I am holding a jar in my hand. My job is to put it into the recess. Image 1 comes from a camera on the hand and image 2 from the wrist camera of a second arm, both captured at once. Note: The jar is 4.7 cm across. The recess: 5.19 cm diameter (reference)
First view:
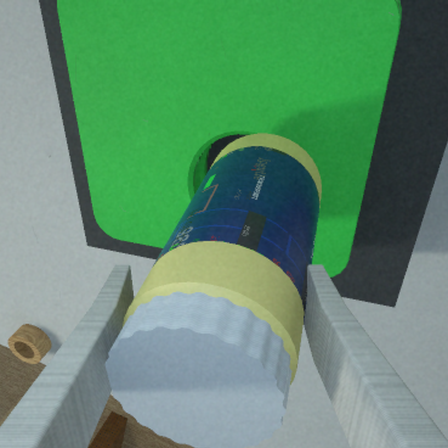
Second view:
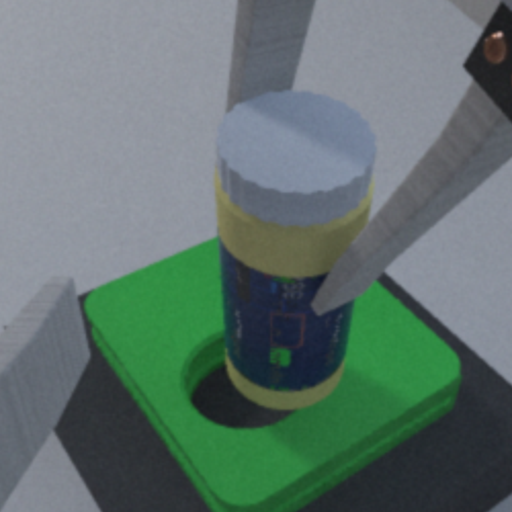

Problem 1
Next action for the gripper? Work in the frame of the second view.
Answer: Tilt the jar's tail end 5.3° away from the viewer, pivoting on its leading end. Move the jar 15.8 mm to the left and 5.1 mm away from the viewer. Then slide it straight in.

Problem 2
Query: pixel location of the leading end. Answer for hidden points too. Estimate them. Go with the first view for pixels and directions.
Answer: x=264, y=187

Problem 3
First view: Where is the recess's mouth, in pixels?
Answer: x=243, y=192

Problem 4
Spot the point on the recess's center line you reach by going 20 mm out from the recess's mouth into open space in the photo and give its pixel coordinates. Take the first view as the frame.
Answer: x=230, y=211

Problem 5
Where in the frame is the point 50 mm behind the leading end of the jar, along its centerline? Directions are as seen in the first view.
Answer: x=241, y=254

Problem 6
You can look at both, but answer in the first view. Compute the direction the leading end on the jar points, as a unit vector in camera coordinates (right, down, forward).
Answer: [0.23, -0.63, 0.74]

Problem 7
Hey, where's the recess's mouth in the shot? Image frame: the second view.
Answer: x=247, y=375

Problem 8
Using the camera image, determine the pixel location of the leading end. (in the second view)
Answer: x=285, y=361

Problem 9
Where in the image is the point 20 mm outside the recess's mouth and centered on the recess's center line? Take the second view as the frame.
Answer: x=245, y=344

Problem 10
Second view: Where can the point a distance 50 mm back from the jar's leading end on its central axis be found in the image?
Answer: x=289, y=280

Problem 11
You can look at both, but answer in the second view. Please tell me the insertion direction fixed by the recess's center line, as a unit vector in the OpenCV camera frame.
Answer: [-0.05, 0.67, 0.74]

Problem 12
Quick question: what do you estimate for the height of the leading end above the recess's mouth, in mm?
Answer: 14.6 mm

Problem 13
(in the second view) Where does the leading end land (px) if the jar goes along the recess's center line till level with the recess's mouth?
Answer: x=285, y=383

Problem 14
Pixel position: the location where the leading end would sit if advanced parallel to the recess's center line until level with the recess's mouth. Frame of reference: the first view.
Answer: x=272, y=174
